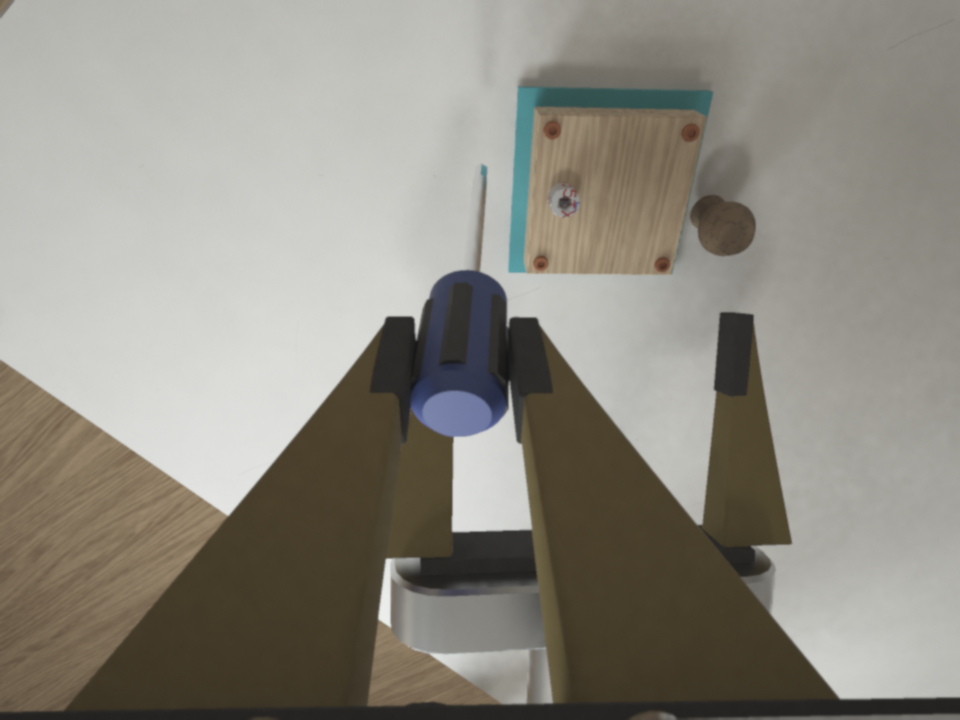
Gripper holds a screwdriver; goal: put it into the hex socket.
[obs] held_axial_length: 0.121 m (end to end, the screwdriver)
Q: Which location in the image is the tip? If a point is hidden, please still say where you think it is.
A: (481, 169)
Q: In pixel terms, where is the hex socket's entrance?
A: (565, 203)
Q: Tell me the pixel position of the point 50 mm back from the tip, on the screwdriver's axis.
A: (474, 241)
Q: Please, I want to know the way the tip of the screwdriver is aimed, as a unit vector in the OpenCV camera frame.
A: [0.05, -0.68, 0.73]
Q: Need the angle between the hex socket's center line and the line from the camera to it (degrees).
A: 20.1 degrees
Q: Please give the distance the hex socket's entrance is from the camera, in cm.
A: 23.4 cm
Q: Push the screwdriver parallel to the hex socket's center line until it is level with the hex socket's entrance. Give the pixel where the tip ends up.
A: (480, 165)
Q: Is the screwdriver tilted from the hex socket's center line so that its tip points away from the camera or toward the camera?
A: Toward
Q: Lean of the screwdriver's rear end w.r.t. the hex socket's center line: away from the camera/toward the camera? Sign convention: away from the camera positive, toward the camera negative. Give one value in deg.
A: +8.0
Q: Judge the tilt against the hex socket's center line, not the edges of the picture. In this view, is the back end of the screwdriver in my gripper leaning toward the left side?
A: Yes
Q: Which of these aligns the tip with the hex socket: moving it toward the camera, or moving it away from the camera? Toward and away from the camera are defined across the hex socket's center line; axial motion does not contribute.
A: Away
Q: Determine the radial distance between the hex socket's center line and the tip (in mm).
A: 36.3 mm
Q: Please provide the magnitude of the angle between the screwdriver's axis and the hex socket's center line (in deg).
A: 10.7 degrees
